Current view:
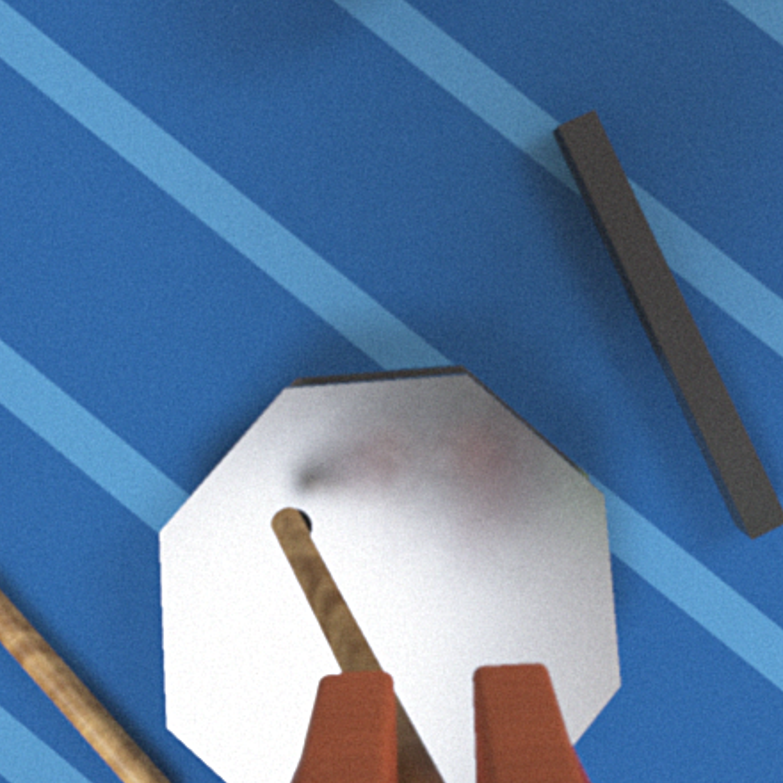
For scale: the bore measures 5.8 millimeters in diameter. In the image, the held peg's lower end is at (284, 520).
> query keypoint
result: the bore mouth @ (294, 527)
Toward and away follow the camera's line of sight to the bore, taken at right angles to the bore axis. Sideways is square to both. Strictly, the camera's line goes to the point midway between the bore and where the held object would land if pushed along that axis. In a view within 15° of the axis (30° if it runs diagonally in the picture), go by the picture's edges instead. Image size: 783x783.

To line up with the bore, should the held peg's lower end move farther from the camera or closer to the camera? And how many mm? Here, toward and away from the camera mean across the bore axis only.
farther, 2.9 mm
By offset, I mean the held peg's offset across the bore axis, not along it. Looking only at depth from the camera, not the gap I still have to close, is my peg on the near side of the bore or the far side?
It's on the near side.
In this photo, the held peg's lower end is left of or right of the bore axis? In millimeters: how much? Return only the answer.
left, 2.1 mm
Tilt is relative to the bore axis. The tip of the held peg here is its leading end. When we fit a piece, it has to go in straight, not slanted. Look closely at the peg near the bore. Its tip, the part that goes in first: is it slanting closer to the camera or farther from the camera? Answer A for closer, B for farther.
A
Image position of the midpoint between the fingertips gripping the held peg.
(436, 775)
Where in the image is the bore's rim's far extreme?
(287, 542)
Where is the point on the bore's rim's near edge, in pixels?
(302, 511)
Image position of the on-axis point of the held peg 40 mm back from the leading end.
(385, 716)
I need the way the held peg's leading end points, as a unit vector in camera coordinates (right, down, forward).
[-0.48, -0.27, 0.84]
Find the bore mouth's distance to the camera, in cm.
15.5 cm
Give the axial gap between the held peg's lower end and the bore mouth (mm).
7.5 mm
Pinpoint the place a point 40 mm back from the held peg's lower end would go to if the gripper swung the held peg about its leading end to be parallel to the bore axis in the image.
(227, 629)
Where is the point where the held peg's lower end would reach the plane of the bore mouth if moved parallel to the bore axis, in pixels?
(291, 506)
